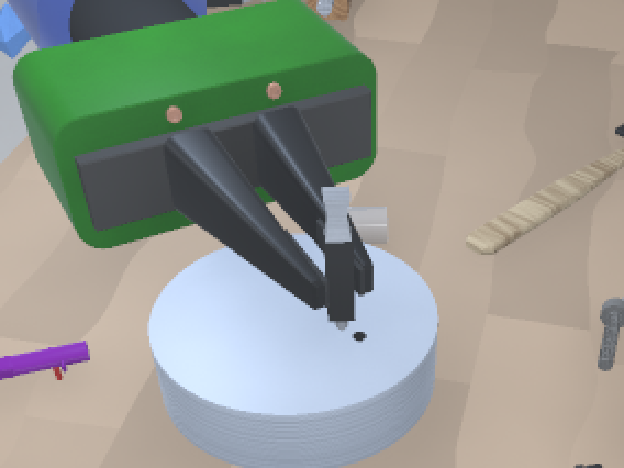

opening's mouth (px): (359, 336)
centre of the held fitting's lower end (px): (341, 325)
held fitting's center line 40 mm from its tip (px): (336, 206)
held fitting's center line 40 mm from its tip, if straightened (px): (337, 204)
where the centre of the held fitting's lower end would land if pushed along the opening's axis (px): (342, 336)
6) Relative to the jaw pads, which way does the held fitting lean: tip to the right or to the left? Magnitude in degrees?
0°
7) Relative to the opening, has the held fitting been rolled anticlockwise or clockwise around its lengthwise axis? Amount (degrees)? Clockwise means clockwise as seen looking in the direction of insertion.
Hard to tell from this view: probably between 39° clockwise and 19° anticlockwise. A closer look or another angle would help.
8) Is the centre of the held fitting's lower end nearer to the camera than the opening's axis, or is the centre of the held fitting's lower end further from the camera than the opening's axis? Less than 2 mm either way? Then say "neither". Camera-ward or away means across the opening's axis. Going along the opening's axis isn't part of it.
neither
